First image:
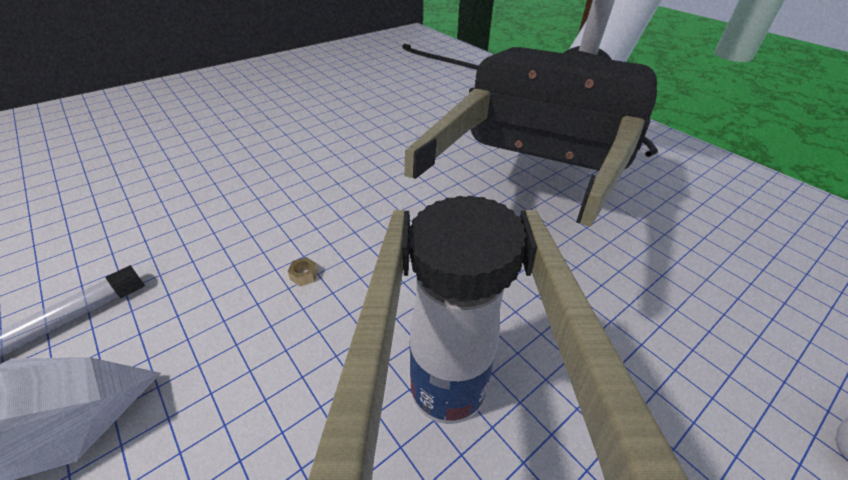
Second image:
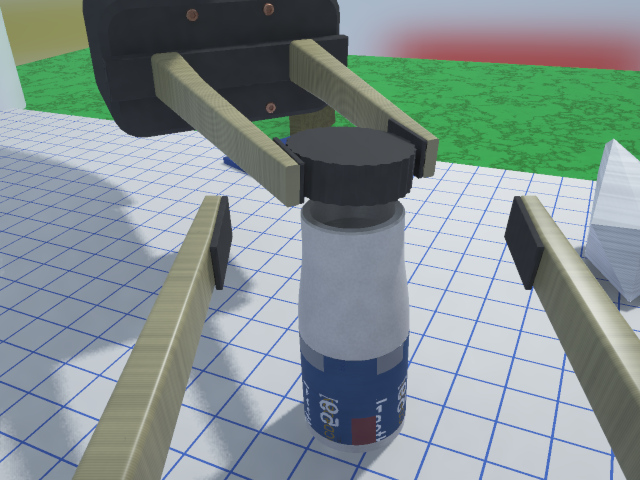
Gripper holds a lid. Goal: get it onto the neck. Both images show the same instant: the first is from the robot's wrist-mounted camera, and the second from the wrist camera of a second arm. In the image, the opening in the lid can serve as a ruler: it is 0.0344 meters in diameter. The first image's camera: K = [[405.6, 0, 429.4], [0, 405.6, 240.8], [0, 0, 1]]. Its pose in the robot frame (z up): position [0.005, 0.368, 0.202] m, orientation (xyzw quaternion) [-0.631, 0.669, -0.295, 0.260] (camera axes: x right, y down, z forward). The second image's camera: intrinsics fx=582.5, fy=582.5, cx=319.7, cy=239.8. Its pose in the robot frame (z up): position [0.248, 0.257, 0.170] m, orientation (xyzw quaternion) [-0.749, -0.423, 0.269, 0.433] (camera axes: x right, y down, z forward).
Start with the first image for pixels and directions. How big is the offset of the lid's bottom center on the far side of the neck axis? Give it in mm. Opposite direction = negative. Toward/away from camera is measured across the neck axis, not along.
-0.6

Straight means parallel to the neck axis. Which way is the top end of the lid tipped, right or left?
It's tipped left.

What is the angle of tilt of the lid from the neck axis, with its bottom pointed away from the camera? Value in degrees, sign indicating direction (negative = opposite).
1

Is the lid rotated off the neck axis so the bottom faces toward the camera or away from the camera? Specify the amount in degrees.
Away, 1°

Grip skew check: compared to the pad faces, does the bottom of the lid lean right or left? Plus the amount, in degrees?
Right, 3°

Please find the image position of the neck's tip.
(461, 272)

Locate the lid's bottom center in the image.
(466, 256)

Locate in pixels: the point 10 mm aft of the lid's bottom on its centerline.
(466, 236)

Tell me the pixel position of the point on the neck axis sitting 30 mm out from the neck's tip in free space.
(468, 210)

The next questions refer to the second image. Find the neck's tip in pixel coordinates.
(352, 208)

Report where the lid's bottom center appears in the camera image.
(348, 181)

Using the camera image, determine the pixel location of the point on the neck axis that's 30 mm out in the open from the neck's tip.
(351, 117)

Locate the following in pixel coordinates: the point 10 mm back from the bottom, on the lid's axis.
(350, 150)

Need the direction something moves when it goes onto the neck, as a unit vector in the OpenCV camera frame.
[0.04, 0.88, 0.48]

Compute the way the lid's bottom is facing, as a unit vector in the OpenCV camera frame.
[-0.04, 0.89, 0.45]

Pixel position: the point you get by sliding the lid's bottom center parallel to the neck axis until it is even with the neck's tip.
(348, 208)

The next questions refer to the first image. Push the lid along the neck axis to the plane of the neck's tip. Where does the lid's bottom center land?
(463, 274)
